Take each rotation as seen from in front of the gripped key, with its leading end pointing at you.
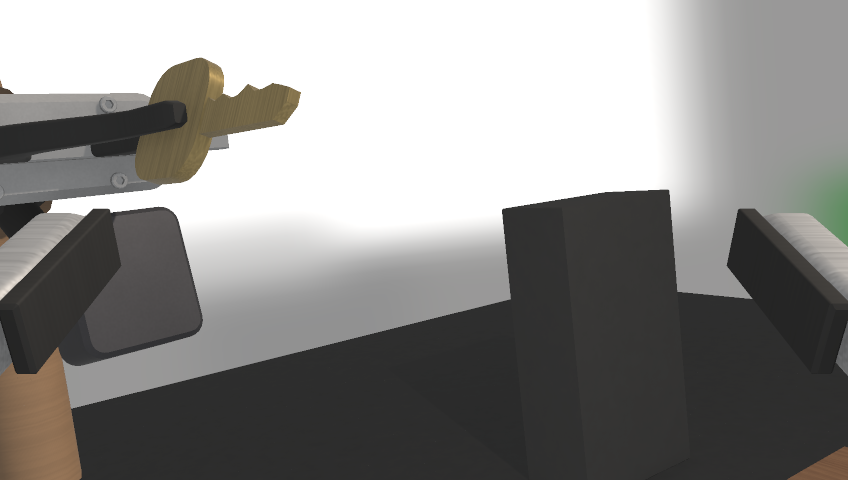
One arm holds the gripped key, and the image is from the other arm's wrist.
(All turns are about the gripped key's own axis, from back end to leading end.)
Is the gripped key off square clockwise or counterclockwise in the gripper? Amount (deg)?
Clockwise, 23 degrees
